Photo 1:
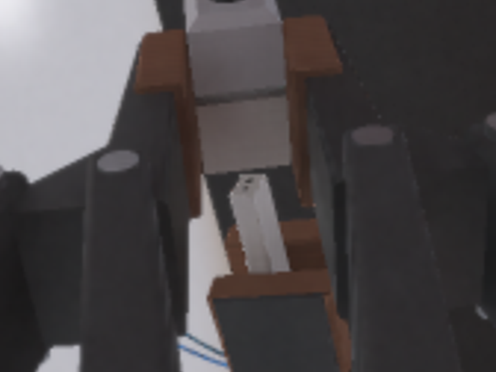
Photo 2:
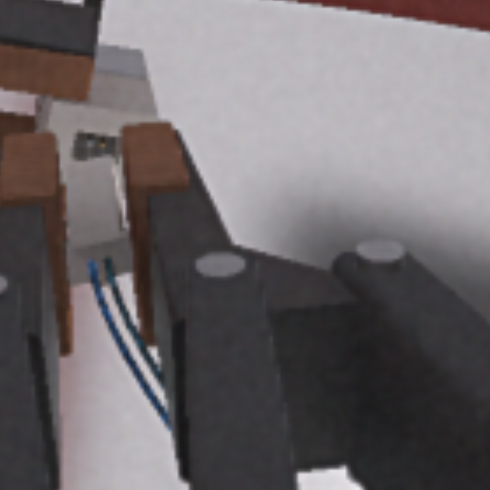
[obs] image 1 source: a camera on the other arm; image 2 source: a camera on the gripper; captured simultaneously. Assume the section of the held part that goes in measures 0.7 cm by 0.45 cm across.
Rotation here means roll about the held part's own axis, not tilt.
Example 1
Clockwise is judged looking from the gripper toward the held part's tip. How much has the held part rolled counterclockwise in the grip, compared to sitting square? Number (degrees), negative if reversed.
9
